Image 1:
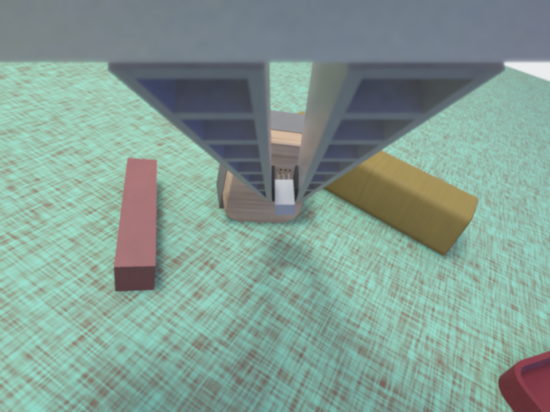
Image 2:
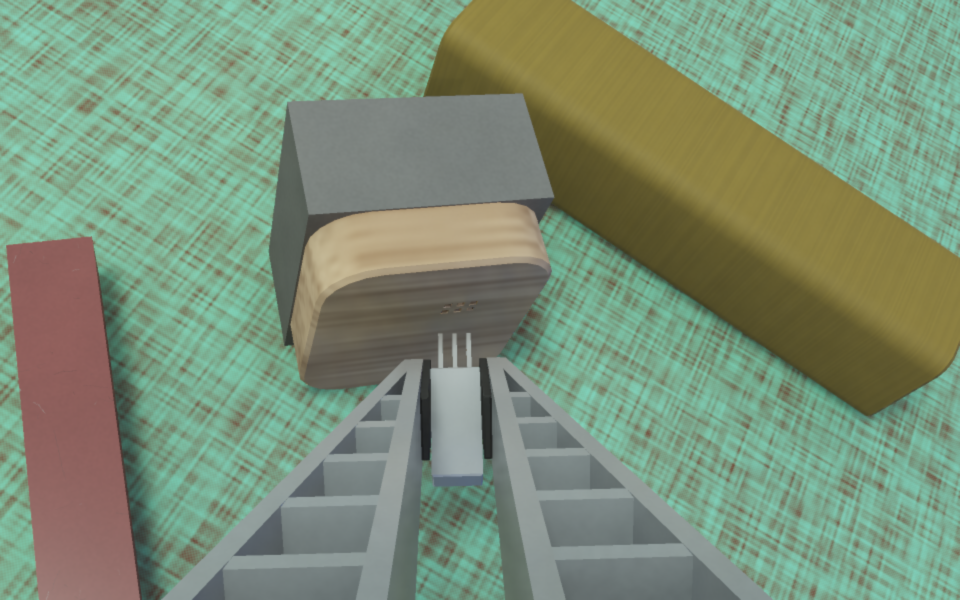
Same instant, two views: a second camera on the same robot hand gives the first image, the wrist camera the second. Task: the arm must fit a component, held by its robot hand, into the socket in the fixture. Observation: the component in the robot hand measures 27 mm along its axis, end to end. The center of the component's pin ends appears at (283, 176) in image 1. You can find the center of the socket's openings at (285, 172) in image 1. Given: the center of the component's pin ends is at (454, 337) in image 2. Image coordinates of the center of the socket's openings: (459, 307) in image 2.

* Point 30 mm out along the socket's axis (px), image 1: (299, 209)
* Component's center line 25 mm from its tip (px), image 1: (284, 206)
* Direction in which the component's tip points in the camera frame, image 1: [0.00, -0.61, 0.80]
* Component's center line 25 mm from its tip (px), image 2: (457, 469)
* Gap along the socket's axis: 7 mm
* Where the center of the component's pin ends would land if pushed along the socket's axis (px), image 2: (446, 304)
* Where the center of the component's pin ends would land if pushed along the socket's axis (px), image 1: (280, 169)

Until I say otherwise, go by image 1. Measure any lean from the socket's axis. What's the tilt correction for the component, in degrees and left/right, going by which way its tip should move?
10° left

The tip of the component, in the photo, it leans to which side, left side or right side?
right

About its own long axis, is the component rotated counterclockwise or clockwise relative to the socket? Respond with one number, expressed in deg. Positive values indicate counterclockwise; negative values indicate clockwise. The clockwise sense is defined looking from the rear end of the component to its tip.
13

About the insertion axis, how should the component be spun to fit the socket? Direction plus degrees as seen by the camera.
CW 13°

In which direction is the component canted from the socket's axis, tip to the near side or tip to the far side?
Far side

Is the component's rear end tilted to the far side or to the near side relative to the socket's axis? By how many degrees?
Near side, 7 deg

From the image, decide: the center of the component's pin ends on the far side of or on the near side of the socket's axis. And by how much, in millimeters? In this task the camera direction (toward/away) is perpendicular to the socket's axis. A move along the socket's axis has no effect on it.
Near side, 3 mm

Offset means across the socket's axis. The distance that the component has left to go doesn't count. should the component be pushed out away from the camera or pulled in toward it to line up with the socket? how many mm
pushed out away from the camera, 3 mm

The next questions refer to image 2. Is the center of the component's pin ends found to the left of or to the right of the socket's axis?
Left

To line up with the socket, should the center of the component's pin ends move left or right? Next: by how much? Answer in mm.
Right, 2 mm

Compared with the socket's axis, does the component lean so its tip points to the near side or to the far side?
Far side

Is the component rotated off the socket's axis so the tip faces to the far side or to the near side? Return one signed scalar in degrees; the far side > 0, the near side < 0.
5
